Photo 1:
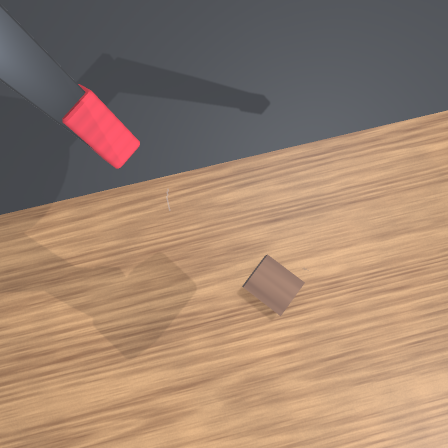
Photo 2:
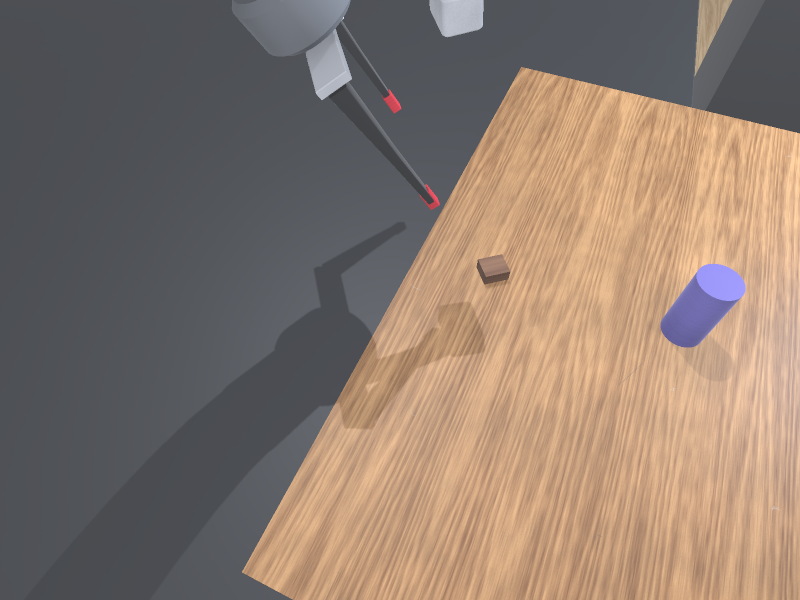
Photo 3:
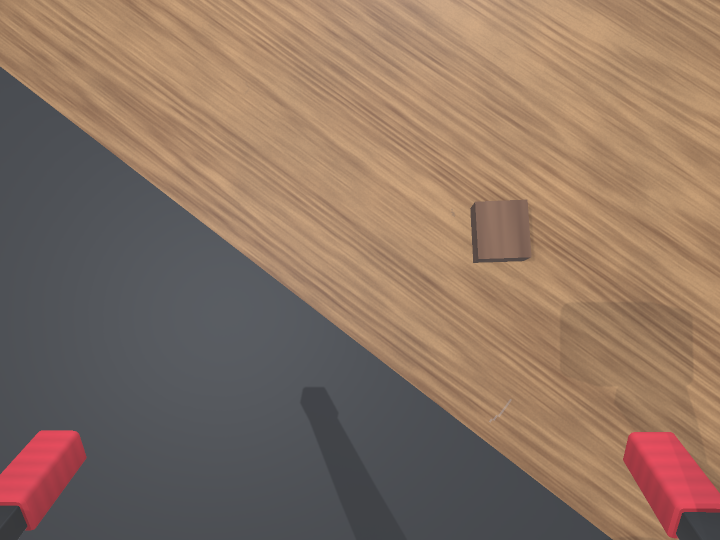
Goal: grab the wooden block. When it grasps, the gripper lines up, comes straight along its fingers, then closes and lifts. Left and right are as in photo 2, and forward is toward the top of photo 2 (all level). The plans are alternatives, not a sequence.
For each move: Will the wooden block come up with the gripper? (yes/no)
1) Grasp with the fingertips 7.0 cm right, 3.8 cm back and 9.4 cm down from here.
yes
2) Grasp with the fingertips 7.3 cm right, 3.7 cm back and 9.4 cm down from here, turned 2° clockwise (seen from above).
yes
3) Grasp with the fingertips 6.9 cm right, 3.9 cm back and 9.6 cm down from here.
yes
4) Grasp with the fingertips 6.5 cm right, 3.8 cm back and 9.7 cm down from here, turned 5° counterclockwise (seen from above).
yes
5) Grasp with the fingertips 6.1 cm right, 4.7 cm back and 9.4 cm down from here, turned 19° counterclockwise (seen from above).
no
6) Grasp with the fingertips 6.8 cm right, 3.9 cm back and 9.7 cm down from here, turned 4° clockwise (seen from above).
yes
